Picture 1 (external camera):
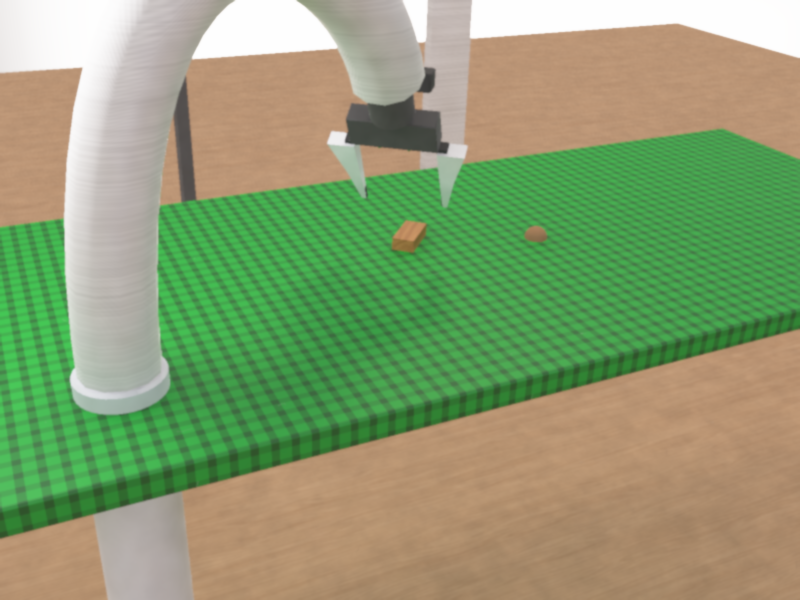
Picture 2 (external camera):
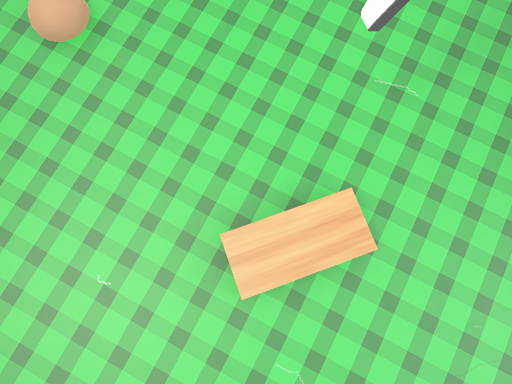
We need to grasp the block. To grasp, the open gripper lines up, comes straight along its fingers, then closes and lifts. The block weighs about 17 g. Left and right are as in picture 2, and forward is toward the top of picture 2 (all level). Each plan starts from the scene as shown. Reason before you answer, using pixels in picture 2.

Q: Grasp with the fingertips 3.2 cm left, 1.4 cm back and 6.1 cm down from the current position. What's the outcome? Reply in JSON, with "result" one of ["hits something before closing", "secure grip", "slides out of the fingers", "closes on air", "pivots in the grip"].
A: Open fingertips: (265, 140) and (358, 341)
Their height above the table: 1.2 cm
Way in: clear.
The fingers overlap it by 0.6 cm from their tips.
Width at the pads: 2.8 cm
Once gripped, the pads press on it head-on.
Weight: about 17 g
Center of mass: (296, 243)
The pads can hold that.
Answer: {"result": "secure grip"}

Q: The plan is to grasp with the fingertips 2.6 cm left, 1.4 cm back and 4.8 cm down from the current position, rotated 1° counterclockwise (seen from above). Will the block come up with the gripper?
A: Open fingertips: (278, 131) and (383, 345)
Their height above the table: 2.5 cm
Way in: clear.
Between the pads: nothing. They close 0.8 cm short of it.
Answer: No.

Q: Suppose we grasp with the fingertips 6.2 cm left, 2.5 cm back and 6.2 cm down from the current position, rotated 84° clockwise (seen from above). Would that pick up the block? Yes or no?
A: Open fingertips: (142, 318) and (334, 208)
Their height above the table: 1.1 cm
Way in: a finger hits the block at (344, 215).
Answer: No
